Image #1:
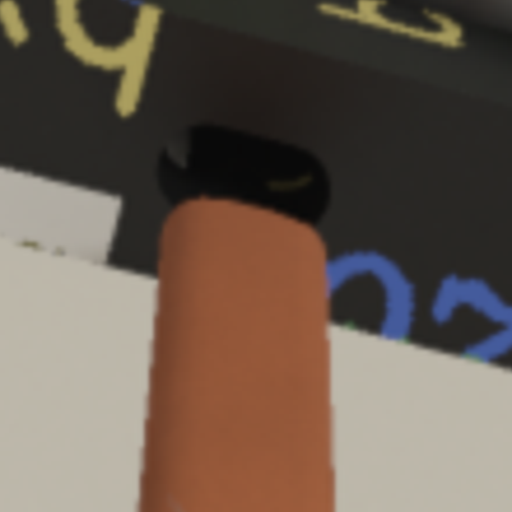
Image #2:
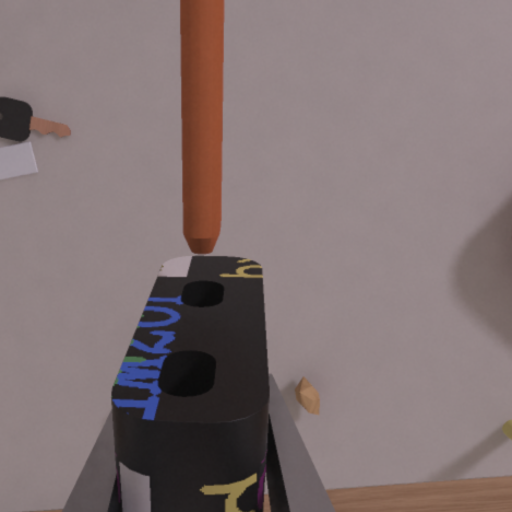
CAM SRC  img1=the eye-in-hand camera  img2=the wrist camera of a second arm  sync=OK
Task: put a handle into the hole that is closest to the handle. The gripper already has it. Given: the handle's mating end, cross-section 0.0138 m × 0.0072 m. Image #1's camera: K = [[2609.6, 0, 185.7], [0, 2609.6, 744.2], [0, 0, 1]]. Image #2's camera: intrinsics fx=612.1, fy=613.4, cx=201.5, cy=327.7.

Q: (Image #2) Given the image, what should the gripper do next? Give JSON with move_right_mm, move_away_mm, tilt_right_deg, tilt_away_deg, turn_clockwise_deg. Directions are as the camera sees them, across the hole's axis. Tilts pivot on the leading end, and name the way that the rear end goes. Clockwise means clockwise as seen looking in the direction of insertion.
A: {"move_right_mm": 0.1, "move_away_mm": 0.2, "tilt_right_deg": 0, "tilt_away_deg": 0, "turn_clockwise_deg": 0}
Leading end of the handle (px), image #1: (244, 229)
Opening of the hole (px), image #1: (243, 181)
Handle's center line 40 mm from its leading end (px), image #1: (238, 462)
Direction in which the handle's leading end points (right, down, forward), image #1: [0.03, -0.57, 0.82]
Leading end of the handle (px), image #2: (202, 248)
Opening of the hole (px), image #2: (202, 293)
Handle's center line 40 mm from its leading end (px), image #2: (202, 28)
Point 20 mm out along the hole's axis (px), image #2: (203, 197)
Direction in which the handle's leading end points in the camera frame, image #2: [0.00, 0.91, 0.42]
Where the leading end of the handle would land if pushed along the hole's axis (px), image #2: (202, 293)
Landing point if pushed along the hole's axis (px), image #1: (245, 183)
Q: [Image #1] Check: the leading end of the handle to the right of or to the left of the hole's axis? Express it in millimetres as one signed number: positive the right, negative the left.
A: 0.2
